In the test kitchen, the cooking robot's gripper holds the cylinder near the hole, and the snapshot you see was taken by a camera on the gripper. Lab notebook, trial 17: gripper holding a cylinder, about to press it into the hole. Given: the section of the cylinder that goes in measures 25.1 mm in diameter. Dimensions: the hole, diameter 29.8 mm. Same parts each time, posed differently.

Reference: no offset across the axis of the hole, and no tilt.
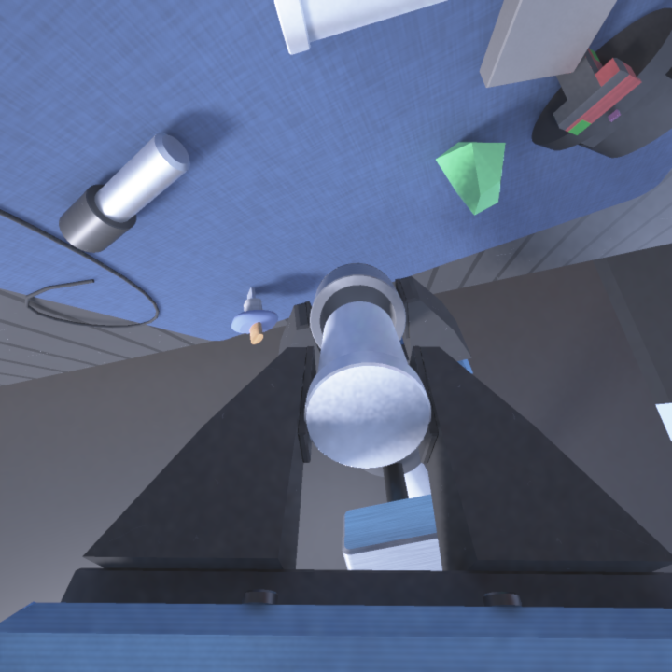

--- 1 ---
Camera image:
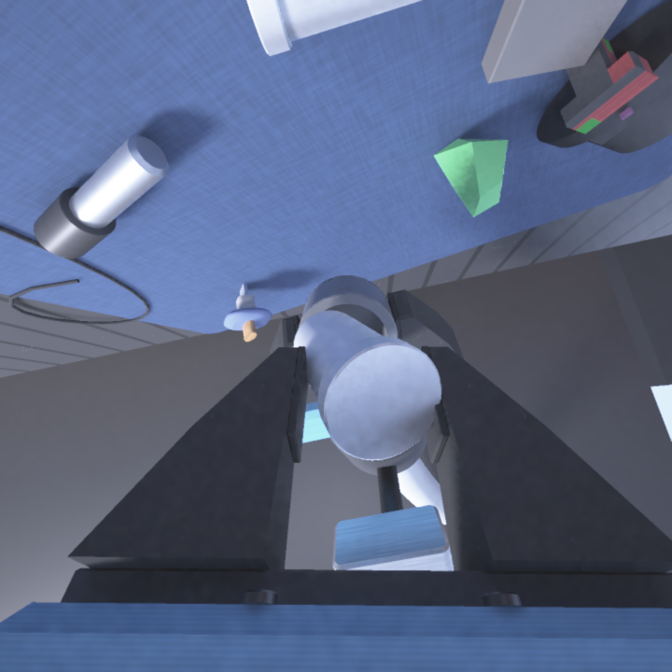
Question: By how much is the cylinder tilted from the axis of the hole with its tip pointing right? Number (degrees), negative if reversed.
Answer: -17
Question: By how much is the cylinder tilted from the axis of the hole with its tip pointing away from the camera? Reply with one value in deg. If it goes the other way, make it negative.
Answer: 12
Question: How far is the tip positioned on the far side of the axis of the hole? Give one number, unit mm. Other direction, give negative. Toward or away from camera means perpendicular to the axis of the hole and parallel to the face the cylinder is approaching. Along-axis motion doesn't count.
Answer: -1.1
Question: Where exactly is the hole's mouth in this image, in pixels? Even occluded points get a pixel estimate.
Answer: (347, 341)
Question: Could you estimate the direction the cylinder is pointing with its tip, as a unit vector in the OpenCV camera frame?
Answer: [-0.29, -0.25, 0.92]
